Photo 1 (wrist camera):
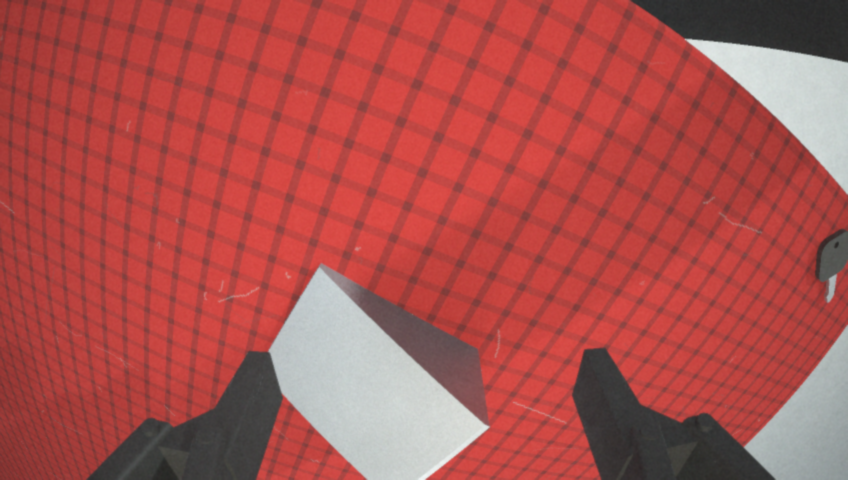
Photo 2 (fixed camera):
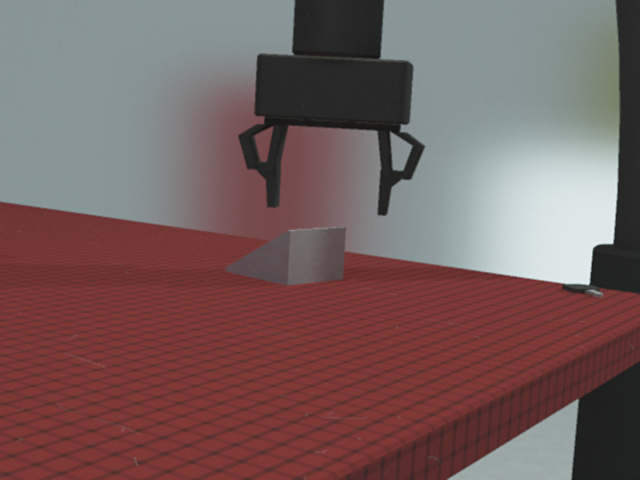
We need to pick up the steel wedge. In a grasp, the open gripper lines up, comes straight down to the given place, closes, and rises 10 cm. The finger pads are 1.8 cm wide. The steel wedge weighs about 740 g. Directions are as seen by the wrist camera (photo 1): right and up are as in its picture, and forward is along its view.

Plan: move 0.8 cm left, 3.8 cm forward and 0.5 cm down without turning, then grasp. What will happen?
It slips out of the fingers as they lift.
